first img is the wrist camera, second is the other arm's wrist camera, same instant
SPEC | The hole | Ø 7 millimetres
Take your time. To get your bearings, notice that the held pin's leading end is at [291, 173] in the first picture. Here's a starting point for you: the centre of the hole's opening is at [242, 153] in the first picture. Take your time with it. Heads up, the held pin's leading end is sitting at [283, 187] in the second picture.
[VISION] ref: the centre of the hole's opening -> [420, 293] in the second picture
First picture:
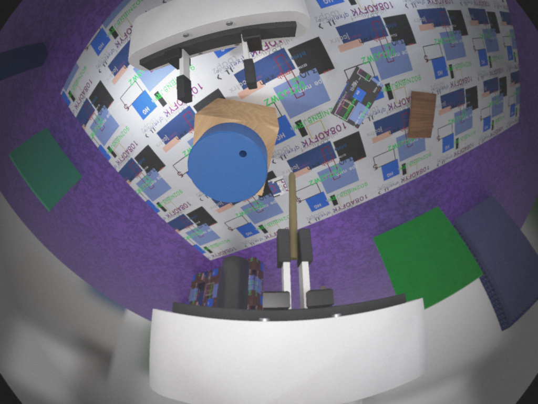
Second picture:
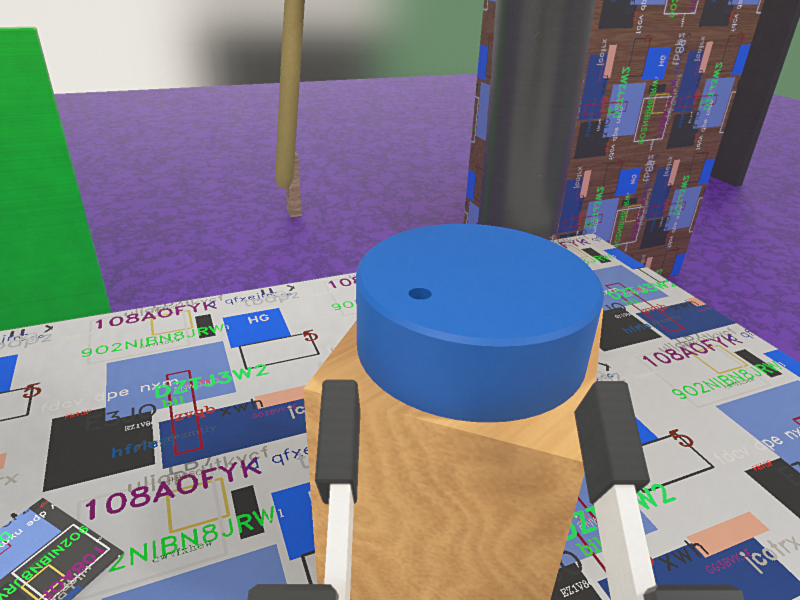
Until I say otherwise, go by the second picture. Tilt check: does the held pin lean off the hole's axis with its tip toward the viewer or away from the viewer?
Toward

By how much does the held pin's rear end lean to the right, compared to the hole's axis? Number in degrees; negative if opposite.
6

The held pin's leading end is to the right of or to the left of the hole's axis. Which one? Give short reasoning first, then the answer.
Tip at [283, 187], hole at [420, 293]
Gap along the axis ≈ 29.1 mm
Pushed straight in, it lands at [290, 276]
Its miss has a component of 129.4 px to the left
Scale that way ≈ 3.27 px/mm
Offset = 129.4 / 3.27 = 39.6 mm
Answer: Left

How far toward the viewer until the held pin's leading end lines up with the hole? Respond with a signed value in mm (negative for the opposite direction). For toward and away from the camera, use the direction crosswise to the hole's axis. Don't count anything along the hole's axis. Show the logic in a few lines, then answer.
The second picture: tip at [283, 187], hole at [420, 293]
The first picture: tip at [291, 173], hole at [242, 153]
Let g be the gap along the axis, d the offset away from the second picture's camera, and s the offset to the right in the second picture
s ≈ -39.6 mm
In the second picture it looks 28.2 mm out along the axis: 0.86 g + 0.5 d + 0.07 s = 28.2
In the first picture it looks 4.9 mm out along the axis: 0.43 g + 0.8 d + 0.42 s = 4.9
Solving: g = 29.6 mm, d = 11.0 mm
Answer: 11.0
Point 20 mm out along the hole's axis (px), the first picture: [240, 164]
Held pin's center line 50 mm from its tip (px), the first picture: [293, 230]
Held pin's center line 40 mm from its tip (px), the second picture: [292, 37]
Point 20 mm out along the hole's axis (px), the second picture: [423, 232]
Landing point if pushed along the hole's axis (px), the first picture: [288, 157]

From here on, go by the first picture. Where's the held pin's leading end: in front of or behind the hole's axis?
Behind
